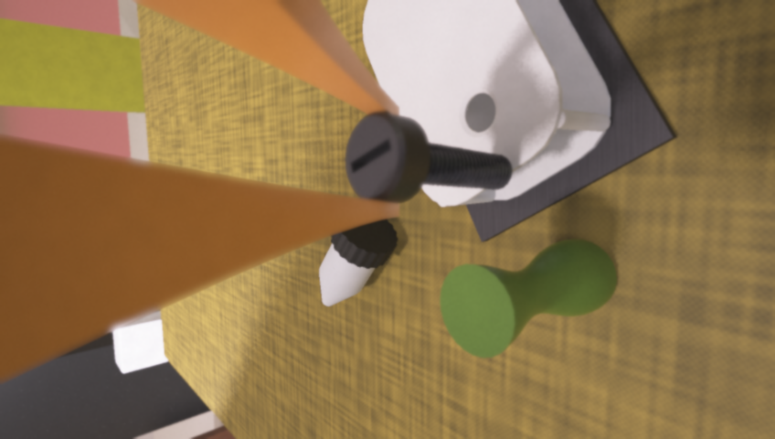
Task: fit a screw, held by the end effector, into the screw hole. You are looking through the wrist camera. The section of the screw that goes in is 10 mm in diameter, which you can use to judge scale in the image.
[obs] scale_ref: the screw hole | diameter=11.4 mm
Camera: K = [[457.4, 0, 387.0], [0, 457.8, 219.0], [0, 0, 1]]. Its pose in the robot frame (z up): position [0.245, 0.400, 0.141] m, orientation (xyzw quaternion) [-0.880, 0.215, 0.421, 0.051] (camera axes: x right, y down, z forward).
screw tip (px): (497, 172)
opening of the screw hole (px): (477, 112)
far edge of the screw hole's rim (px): (462, 113)
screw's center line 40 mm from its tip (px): (392, 159)
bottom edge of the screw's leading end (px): (495, 189)
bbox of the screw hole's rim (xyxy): [463, 92, 493, 132]
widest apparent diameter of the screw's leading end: 35 px
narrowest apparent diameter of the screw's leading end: 29 px
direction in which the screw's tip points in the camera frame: [0.74, 0.00, 0.68]
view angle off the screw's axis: 34°
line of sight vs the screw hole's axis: 39°
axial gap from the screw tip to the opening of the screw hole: 3.0 mm
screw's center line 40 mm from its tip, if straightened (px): (387, 177)
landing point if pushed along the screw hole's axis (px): (504, 172)

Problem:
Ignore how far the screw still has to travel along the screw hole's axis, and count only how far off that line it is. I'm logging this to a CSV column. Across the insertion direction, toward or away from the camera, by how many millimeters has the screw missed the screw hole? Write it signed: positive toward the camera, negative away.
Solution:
10.6

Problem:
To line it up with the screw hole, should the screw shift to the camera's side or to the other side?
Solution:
the other side

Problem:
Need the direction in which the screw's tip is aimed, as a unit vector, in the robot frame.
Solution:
[-0.08, -0.06, -0.99]

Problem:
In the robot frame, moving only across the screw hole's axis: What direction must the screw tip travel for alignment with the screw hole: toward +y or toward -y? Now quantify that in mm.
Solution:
+y, 19.7 mm

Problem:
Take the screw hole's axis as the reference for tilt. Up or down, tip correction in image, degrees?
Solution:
Up 6°

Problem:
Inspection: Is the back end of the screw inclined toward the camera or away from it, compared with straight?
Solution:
The back end is inclined 2° toward the camera.

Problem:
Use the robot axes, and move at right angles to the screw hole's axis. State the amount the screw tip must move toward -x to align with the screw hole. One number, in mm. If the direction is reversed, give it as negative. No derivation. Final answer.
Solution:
-0.3
